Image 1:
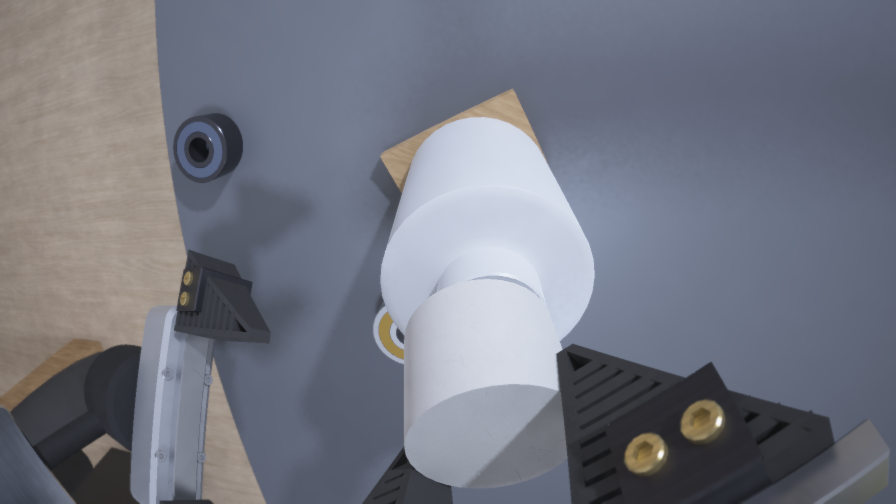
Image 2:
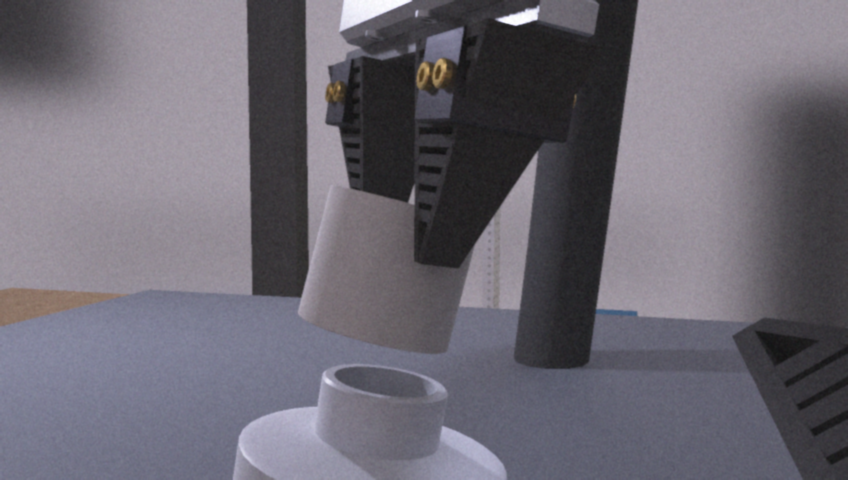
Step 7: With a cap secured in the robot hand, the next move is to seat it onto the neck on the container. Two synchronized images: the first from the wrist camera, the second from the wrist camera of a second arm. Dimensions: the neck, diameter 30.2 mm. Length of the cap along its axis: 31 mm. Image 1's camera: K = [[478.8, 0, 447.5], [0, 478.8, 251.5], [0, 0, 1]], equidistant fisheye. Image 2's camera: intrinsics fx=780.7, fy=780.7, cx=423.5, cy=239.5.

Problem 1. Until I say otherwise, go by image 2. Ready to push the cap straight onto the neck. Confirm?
No. Tilt the cap's tail end 6 deg to the left and 3 deg nearer to the camera, pivoting on its leading end. Shift the cap 4.8 mm to the right and 2.3 mm further from the camera. Then guide it straight on.
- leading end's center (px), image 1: [479, 338]
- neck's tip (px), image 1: [491, 321]
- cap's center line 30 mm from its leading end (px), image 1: [496, 440]
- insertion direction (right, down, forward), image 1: [0.02, -0.48, 0.88]
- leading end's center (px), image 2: [372, 331]
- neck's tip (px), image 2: [385, 381]
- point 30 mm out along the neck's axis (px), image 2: [405, 257]
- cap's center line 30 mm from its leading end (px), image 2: [405, 208]
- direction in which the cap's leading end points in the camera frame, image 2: [-0.25, 0.97, 0.01]
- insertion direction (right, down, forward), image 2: [-0.16, 0.98, 0.07]
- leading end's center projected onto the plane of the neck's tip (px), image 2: [365, 380]
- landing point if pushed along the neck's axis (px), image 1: [477, 310]

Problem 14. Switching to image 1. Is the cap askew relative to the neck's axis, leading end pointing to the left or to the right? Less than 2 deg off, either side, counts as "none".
left

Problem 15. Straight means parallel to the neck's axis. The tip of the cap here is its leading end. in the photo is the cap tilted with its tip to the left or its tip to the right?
left
